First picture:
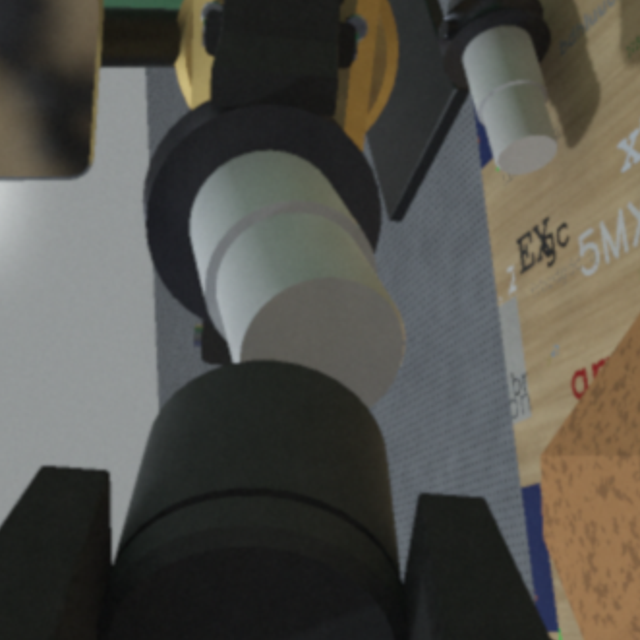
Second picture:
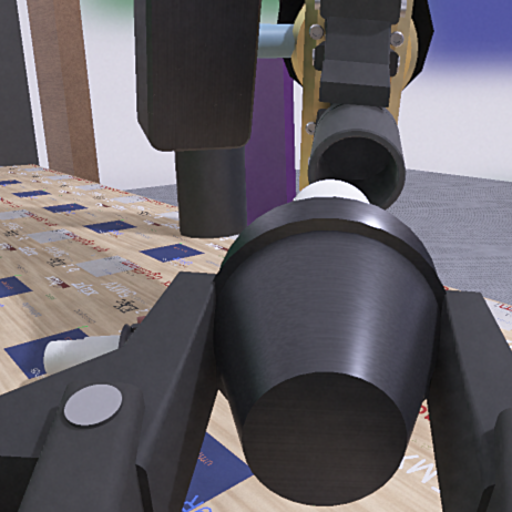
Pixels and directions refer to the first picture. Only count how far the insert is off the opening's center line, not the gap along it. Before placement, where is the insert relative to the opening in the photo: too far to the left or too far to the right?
It's too far to the right.

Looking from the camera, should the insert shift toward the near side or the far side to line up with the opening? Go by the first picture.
Far side

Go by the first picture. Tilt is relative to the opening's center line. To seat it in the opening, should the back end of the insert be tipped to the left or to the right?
right

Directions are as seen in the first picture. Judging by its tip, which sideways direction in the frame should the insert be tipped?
Left
